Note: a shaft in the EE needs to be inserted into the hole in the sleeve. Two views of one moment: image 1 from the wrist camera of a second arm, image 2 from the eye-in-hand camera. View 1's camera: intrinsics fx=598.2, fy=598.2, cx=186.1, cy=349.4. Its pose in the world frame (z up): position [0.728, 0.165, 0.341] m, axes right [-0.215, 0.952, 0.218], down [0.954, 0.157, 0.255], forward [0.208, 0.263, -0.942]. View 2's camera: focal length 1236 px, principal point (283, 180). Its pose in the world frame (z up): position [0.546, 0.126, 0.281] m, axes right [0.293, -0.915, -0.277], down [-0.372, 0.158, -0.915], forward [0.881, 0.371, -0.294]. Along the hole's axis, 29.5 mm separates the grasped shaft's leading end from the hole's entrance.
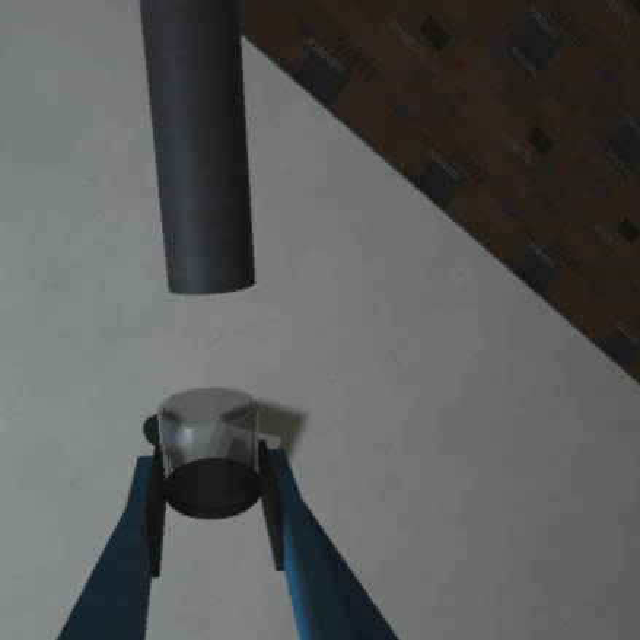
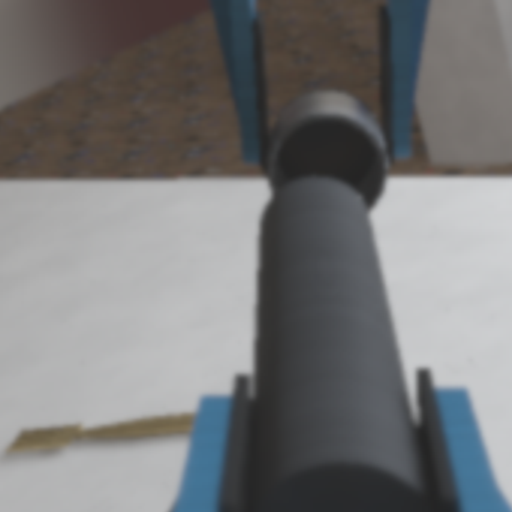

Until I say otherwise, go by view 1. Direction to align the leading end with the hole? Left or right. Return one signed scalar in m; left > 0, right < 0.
+0.0026

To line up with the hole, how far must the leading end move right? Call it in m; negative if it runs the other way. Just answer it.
-0.0026

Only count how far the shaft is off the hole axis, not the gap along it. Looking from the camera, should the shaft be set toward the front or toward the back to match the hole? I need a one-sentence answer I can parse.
It should be set toward the front.

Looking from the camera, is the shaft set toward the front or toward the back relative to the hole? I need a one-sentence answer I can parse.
It is set toward the back.

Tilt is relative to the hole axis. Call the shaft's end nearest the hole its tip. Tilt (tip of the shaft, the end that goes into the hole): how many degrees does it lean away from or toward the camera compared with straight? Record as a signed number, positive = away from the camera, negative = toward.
-2°

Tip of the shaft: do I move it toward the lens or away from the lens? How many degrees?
Away from the lens, 2°
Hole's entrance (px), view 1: (207, 405)
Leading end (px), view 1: (211, 285)
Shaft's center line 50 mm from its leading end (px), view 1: (193, 54)
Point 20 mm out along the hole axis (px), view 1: (203, 328)
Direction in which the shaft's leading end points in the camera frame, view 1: [0.09, 0.95, 0.28]
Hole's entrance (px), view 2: (327, 172)
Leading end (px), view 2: (315, 231)
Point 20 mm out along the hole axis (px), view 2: (328, 200)
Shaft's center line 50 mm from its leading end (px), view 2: (325, 349)
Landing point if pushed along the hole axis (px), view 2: (314, 186)
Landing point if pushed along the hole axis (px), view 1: (218, 400)

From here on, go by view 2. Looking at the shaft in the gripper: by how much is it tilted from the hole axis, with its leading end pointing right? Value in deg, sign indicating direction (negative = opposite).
-1
